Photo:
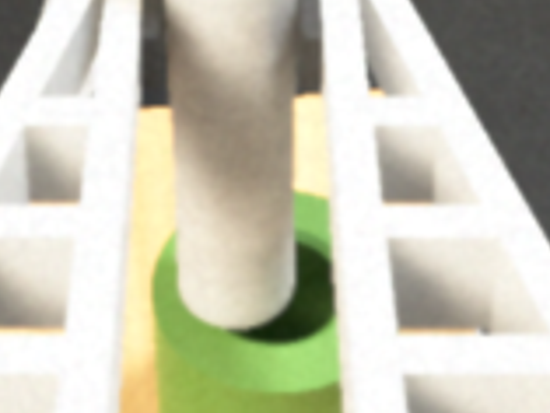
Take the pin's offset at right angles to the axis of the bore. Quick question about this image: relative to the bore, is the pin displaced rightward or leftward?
It's displaced leftward.
